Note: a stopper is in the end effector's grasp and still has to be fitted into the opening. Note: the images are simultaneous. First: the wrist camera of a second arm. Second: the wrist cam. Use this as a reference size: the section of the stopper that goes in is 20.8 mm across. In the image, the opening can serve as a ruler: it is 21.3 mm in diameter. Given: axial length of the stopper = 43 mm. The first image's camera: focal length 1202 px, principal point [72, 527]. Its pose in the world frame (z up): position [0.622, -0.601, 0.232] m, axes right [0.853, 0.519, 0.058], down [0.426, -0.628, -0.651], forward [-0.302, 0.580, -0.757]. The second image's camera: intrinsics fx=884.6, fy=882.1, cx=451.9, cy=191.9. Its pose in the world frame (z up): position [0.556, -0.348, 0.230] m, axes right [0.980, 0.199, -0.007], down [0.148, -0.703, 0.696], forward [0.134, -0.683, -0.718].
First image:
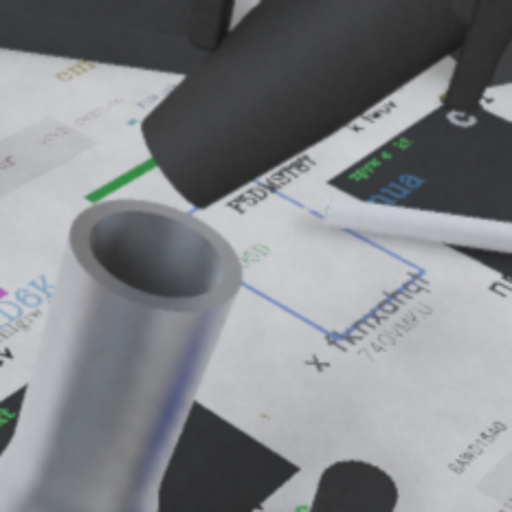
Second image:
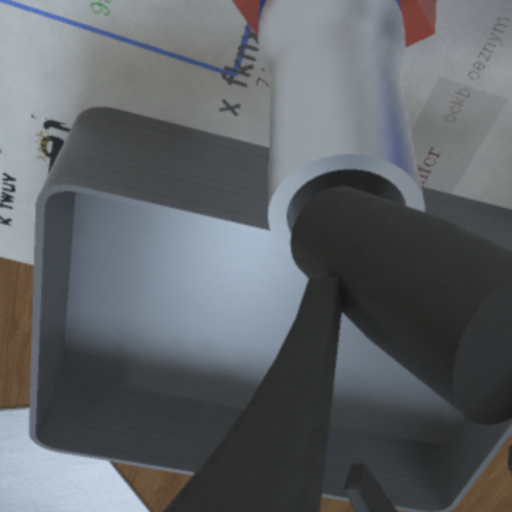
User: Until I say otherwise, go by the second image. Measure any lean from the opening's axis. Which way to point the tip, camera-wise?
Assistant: Toward the camera.

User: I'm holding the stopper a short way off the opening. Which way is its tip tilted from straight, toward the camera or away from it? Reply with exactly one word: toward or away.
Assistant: away

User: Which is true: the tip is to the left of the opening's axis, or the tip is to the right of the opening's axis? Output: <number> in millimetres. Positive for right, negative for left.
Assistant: -2.6

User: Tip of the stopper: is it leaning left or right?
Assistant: Left.

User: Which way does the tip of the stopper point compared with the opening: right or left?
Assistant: Left

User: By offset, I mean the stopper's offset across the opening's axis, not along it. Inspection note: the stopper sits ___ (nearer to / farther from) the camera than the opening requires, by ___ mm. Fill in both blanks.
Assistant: Nearer to, 6.5 mm

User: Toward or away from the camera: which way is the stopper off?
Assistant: Toward the camera
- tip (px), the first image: [174, 164]
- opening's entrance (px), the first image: [156, 253]
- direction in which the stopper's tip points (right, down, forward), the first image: [-0.74, 0.46, 0.49]
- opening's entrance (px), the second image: [347, 216]
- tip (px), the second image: [333, 233]
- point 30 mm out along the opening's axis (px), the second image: [358, 345]
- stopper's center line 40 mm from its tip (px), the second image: [501, 336]
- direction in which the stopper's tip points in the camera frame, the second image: [-0.64, -0.31, 0.70]
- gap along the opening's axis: 11.2 mm
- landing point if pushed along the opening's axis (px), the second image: [330, 189]
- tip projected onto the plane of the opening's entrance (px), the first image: [154, 226]
